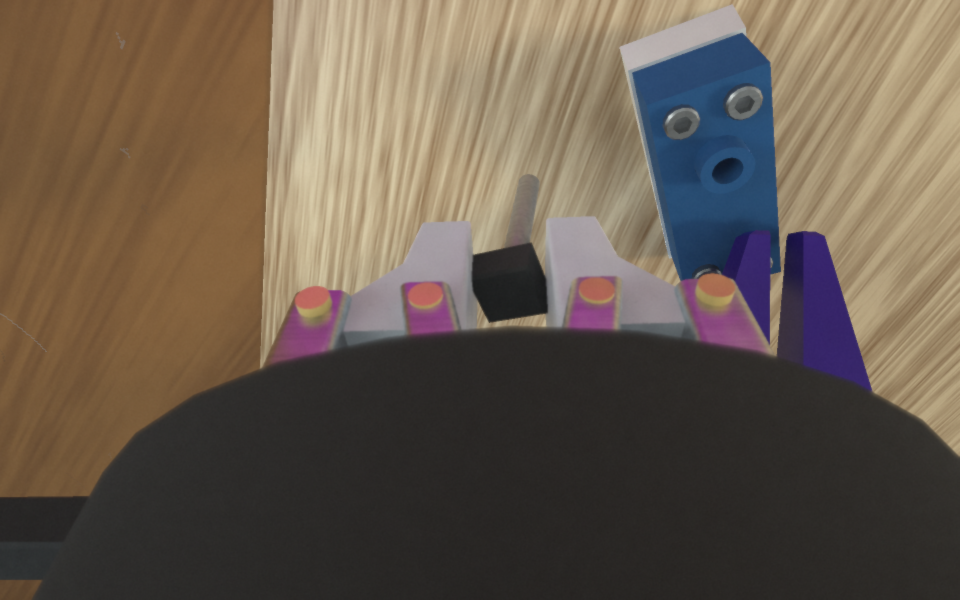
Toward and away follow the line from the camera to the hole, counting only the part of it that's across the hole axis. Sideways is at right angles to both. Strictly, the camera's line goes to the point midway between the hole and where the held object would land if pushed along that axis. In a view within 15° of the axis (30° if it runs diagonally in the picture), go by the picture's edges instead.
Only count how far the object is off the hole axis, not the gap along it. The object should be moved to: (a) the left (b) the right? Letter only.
b

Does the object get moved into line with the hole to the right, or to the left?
right

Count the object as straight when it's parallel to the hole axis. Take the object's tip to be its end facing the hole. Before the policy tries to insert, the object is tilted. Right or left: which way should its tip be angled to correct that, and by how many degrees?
Left, 8 degrees

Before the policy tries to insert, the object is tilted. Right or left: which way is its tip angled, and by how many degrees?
Right, 8 degrees
